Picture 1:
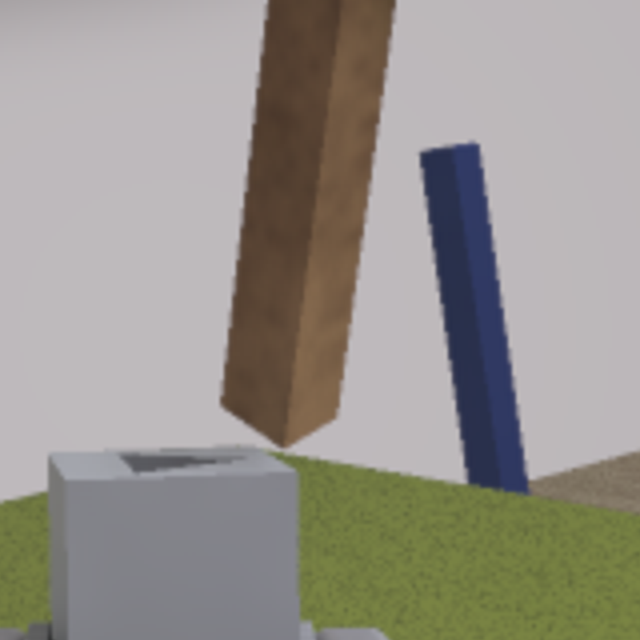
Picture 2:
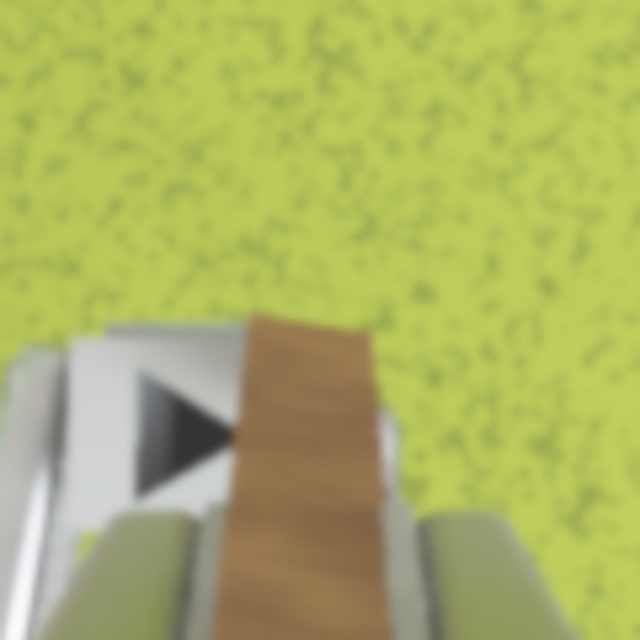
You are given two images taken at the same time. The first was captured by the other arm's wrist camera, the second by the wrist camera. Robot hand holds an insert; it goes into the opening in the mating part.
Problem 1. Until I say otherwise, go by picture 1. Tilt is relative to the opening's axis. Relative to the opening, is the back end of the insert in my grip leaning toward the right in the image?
Yes
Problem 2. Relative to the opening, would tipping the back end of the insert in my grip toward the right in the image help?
No
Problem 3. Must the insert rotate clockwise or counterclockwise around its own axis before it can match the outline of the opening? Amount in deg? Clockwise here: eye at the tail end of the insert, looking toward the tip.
20° clockwise
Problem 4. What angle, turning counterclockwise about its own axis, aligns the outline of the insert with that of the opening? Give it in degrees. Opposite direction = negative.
-20
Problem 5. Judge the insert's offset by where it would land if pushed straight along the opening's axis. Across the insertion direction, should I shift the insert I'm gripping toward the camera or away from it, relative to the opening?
I should shift it toward the camera.
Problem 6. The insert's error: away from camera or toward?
Away from the camera.
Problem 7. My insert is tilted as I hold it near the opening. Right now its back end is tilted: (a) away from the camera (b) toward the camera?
b
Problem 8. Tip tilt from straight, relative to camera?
14° away from the camera.
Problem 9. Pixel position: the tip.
(280, 424)
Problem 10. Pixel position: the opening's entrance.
(166, 461)
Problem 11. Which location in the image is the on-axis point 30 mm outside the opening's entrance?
(159, 58)
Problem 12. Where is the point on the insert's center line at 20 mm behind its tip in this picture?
(312, 179)
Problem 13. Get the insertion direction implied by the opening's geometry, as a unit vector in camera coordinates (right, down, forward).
[0.02, 1.00, 0.06]
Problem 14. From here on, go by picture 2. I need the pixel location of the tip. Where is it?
(304, 356)
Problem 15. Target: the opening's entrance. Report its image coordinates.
(174, 435)
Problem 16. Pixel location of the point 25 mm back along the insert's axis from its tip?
(302, 459)
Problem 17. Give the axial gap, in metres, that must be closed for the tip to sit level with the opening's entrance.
0.0018 m
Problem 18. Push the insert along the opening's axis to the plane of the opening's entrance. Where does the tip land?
(306, 356)
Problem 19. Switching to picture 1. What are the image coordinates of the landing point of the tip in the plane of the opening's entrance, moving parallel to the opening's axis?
(280, 446)
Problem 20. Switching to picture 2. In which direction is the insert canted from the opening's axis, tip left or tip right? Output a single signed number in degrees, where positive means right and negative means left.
-4
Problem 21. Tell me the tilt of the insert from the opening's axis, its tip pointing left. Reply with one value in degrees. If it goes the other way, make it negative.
4
